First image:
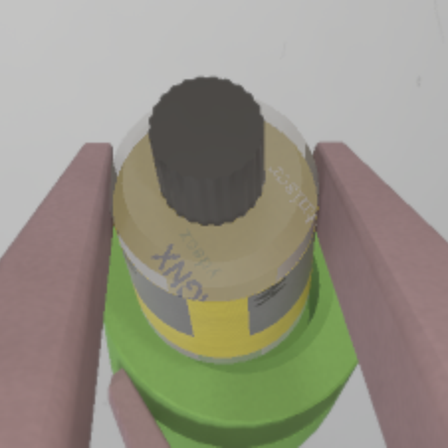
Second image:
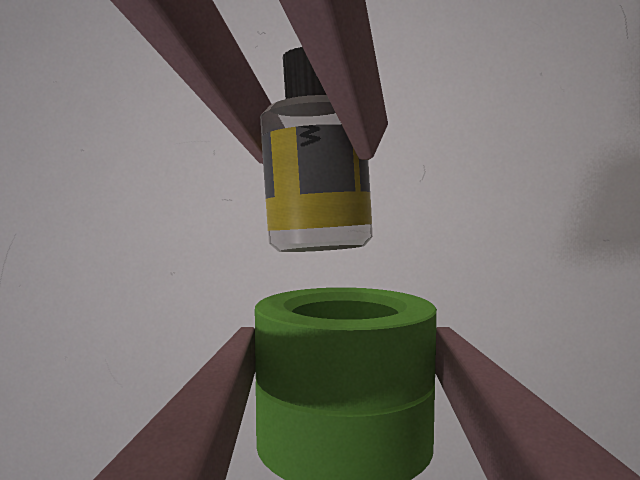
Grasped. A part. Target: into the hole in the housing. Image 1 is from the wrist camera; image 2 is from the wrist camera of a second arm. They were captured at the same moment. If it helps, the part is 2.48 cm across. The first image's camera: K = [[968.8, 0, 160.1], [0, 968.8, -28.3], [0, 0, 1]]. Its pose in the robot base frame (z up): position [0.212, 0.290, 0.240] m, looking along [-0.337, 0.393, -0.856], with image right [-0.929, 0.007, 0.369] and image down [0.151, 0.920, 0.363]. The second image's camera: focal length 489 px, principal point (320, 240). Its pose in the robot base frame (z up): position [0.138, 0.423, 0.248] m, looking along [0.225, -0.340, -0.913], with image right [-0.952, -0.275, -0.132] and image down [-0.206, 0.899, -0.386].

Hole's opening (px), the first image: (237, 273)
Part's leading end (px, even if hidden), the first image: (222, 277)
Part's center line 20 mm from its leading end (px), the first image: (216, 222)
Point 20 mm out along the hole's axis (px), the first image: (246, 224)
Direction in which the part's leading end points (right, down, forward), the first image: [0.09, 0.60, 0.79]
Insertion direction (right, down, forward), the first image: [0.00, 0.60, 0.80]
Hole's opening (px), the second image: (344, 304)
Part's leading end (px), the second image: (321, 248)
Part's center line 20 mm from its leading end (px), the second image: (315, 164)
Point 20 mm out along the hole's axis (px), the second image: (345, 223)
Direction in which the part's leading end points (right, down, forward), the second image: [0.06, 1.00, 0.04]
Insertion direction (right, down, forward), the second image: [0.00, 1.00, 0.09]
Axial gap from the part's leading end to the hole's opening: 14.2 mm
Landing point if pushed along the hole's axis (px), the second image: (321, 306)
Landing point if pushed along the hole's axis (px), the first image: (218, 309)
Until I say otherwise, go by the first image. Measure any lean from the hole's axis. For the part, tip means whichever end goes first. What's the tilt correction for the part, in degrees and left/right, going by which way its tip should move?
5° left
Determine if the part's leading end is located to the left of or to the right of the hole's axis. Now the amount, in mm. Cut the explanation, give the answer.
2.1 mm left
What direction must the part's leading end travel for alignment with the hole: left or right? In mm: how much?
2.1 mm right
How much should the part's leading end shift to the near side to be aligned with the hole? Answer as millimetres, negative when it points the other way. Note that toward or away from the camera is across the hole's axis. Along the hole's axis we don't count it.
-6.2
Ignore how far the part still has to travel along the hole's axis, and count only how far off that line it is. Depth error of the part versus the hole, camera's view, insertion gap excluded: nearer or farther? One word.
nearer
